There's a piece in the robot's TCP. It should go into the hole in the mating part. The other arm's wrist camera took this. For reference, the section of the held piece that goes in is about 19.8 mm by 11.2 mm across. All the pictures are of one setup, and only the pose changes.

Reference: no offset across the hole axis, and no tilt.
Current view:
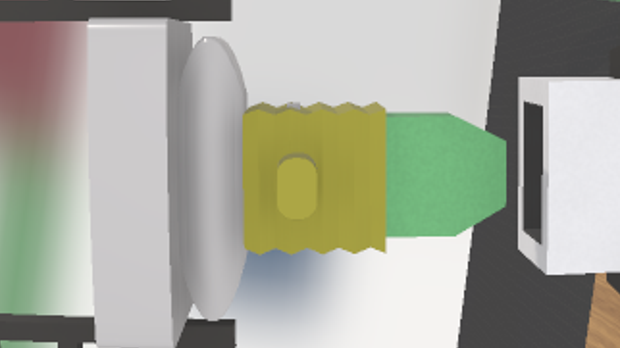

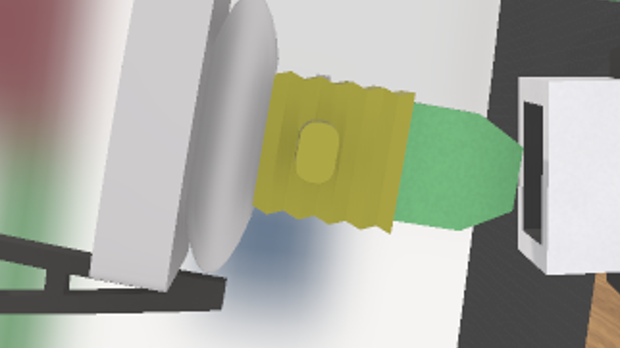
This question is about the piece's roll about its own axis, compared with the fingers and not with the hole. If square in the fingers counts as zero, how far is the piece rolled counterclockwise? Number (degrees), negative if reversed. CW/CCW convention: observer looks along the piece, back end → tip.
0
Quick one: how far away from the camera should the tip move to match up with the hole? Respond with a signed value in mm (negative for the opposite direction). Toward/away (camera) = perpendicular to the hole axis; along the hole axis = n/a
-2.1
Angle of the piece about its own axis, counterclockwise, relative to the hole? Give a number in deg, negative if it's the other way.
1
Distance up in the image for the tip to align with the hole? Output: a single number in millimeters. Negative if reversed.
1.1
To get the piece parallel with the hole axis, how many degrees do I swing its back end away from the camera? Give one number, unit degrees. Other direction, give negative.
1
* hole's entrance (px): (532, 171)
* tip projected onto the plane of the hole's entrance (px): (530, 177)
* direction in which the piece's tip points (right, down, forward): [0.98, 0.18, 0.10]
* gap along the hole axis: 2.8 mm

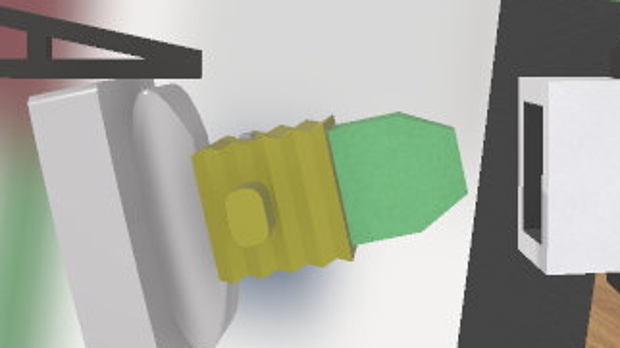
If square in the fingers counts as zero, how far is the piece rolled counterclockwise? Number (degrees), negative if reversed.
-1
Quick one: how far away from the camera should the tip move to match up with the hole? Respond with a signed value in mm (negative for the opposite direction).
-2.0
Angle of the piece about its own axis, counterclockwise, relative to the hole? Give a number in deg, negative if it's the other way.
0
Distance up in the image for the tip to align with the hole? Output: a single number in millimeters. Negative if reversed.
-2.2
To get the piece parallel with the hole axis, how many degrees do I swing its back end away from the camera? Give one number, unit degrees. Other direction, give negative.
-8
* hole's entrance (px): (532, 171)
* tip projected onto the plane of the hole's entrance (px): (529, 158)
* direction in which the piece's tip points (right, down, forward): [0.98, -0.20, -0.01]
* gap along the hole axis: 12.1 mm

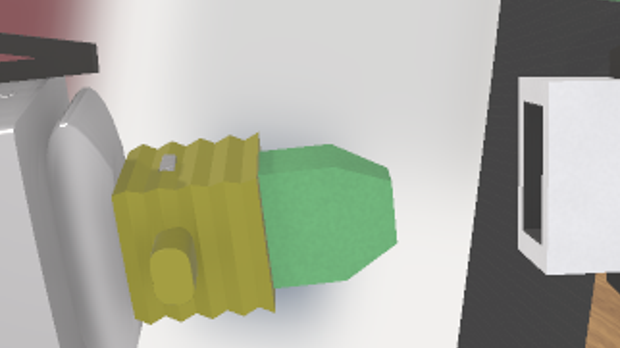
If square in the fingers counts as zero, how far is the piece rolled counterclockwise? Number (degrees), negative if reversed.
-14
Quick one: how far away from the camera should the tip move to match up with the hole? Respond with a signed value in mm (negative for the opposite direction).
4.1
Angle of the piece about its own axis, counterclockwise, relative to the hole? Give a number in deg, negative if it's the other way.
-14
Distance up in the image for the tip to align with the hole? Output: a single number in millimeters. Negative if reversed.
5.3
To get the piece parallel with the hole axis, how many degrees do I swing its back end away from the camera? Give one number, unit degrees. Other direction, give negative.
-1
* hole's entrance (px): (532, 171)
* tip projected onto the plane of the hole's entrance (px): (538, 202)
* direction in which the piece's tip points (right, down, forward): [0.99, -0.10, 0.10]
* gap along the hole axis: 24.4 mm

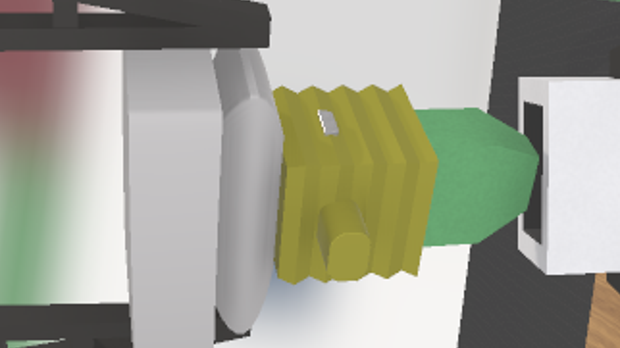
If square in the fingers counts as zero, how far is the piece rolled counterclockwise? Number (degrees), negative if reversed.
-1
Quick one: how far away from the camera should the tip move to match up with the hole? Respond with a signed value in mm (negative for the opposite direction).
1.9
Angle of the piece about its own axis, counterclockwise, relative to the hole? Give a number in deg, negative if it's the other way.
-29
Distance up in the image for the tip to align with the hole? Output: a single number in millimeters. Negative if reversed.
0.4
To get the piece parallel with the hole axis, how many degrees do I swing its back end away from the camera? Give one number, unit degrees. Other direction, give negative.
11
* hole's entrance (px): (532, 171)
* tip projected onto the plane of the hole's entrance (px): (535, 173)
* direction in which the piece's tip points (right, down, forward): [0.96, -0.01, 0.29]
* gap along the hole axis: 1.4 mm

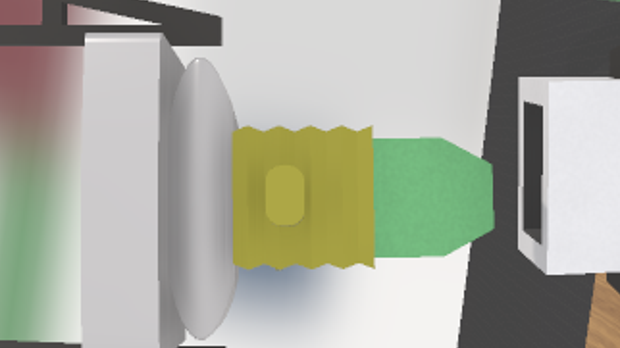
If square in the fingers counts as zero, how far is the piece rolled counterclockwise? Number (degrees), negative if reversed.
9
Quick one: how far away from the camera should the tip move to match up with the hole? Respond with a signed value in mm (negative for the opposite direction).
-2.5
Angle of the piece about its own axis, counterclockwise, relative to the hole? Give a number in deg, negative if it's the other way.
11
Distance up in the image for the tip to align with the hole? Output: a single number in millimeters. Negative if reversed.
4.3
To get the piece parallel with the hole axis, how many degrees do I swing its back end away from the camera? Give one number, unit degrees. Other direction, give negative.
0
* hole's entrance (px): (532, 171)
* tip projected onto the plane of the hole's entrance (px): (529, 196)
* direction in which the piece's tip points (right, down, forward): [0.99, 0.00, 0.10]
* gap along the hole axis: 7.1 mm

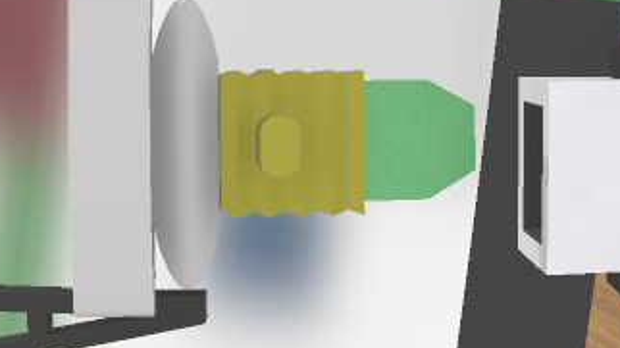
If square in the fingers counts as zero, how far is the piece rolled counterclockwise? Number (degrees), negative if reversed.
2
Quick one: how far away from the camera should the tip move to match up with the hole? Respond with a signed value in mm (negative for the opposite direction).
-3.3
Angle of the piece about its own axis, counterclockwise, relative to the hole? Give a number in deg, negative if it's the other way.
2
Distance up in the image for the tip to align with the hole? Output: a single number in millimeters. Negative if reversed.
-6.0
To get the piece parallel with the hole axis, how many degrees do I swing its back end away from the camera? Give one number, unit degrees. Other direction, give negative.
7
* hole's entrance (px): (532, 171)
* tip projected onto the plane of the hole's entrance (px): (527, 136)
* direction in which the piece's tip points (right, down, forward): [0.97, 0.00, 0.23]
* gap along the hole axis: 10.3 mm

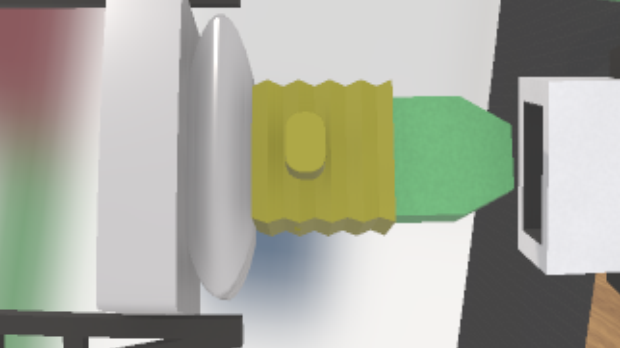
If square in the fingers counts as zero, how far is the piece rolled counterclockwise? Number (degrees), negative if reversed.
11
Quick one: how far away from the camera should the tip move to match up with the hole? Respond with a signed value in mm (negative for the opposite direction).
-0.9
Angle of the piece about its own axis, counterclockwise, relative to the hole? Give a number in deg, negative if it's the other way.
16
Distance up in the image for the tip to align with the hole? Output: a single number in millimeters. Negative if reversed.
-2.1
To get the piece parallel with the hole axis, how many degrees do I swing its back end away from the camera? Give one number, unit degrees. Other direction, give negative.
0
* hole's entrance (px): (532, 171)
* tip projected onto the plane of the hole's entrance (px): (531, 159)
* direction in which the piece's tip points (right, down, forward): [0.99, 0.00, 0.10]
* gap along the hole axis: 3.9 mm
